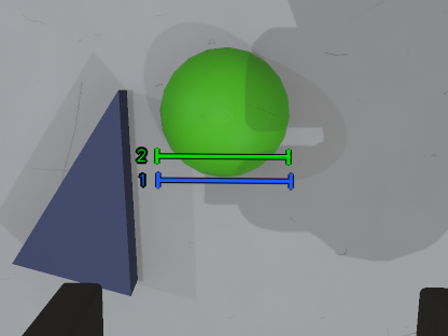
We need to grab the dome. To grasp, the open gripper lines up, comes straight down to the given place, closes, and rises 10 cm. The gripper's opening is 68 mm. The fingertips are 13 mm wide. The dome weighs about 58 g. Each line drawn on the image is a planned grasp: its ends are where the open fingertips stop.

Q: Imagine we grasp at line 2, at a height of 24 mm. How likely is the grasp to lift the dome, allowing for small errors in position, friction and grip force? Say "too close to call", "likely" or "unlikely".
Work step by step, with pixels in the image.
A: Open fingertips: [157, 156] and [288, 157]
Way in: clear.
The fingers overlap it by 9 mm from their tips.
They meet a corner or a slope.
That's too steep for friction to hold.
Answer: unlikely
